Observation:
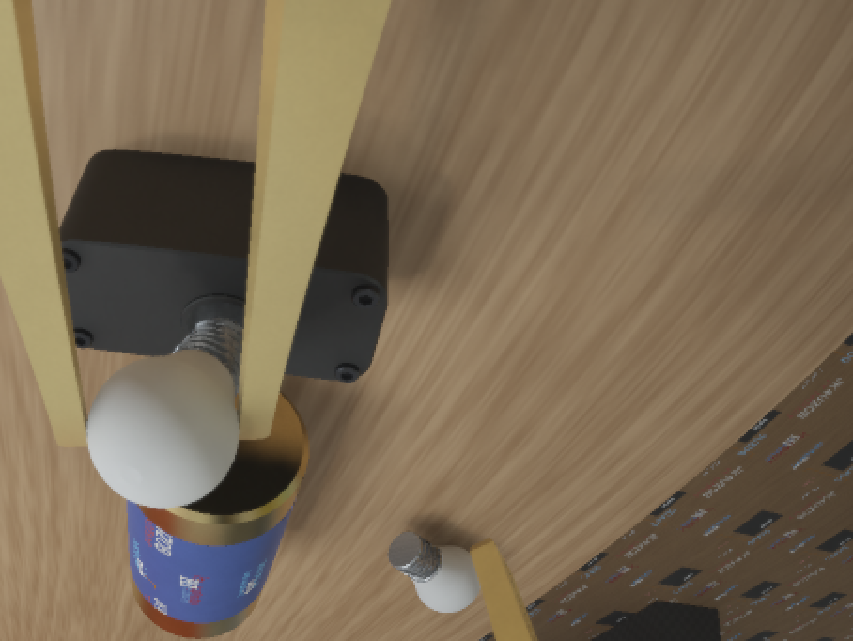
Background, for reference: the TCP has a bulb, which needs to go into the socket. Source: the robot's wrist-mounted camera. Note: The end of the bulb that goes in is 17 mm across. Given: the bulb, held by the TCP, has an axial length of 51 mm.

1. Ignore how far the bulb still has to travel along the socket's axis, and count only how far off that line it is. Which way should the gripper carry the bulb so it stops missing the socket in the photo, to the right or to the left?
It should carry it to the left.
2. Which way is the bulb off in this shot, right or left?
It's off to the right.
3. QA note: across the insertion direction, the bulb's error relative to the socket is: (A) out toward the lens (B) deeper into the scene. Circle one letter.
B
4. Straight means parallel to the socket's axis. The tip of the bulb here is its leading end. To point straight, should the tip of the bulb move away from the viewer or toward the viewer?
toward
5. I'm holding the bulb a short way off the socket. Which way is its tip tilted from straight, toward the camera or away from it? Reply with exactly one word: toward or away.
away
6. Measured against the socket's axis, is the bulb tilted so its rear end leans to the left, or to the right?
left
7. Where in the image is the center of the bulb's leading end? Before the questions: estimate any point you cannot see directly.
(223,348)
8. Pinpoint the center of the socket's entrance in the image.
(223,327)
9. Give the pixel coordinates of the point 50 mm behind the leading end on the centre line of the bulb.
(132,474)
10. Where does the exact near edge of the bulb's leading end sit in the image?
(231,320)
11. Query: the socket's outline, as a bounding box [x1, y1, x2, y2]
[187, 301, 260, 351]
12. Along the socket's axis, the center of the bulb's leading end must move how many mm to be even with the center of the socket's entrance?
5.1 mm
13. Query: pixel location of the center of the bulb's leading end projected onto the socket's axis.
(220,344)
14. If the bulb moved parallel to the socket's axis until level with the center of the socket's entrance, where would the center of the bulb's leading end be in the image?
(226,331)
